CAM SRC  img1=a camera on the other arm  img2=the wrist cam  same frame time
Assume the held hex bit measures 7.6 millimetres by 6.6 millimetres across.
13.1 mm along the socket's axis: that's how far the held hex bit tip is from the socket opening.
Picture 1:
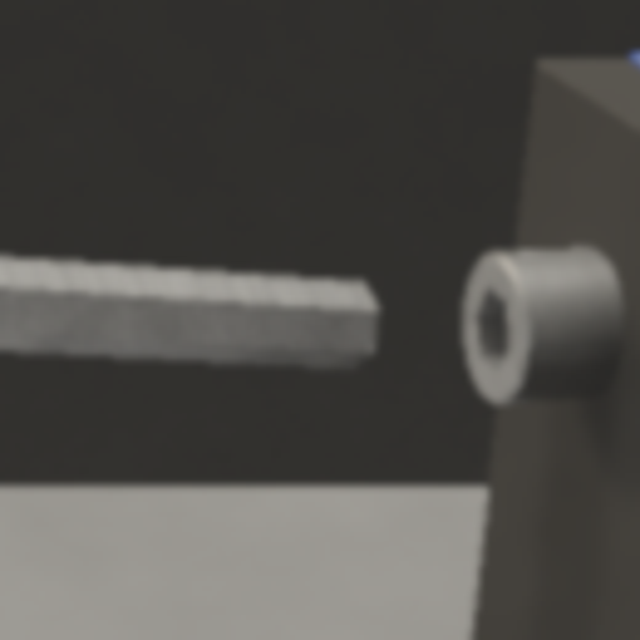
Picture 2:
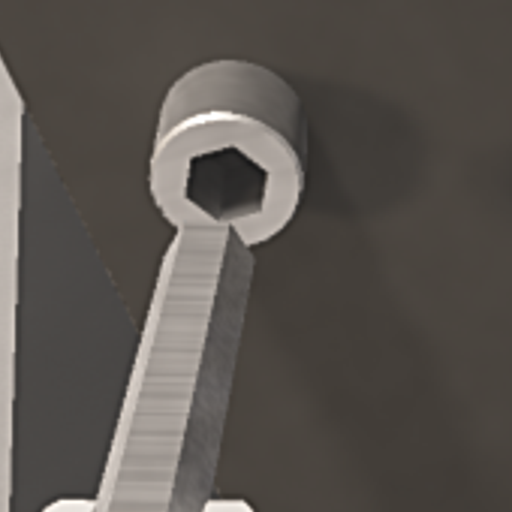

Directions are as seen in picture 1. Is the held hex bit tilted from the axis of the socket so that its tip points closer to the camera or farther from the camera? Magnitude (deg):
Farther, 3.8°
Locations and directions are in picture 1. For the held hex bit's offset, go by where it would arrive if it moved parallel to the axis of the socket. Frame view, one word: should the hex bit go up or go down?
down
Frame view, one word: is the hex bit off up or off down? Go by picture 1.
up
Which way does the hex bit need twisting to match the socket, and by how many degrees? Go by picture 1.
Counterclockwise, 17.9°
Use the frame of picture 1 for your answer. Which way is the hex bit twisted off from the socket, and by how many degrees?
Clockwise, 17.9°
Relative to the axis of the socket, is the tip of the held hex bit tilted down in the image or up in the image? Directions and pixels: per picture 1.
Down
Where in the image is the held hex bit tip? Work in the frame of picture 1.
(363, 326)
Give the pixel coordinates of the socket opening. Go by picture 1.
(492, 329)
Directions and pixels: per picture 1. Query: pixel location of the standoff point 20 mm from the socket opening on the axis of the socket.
(292, 341)
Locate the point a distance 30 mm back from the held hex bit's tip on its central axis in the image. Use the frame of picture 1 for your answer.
(48, 307)
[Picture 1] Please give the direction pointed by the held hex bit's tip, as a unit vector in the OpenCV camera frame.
[0.90, -0.04, 0.43]
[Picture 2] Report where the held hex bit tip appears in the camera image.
(210, 255)
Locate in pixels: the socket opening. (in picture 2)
(226, 184)
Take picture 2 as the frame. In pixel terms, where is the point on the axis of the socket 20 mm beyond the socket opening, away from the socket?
(208, 311)
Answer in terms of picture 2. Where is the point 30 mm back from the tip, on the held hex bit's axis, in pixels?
(167, 442)
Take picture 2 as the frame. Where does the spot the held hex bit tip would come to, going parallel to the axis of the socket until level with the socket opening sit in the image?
(222, 174)
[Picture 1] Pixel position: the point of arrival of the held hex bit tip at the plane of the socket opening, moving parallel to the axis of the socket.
(494, 318)
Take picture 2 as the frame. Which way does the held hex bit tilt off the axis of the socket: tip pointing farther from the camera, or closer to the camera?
Farther
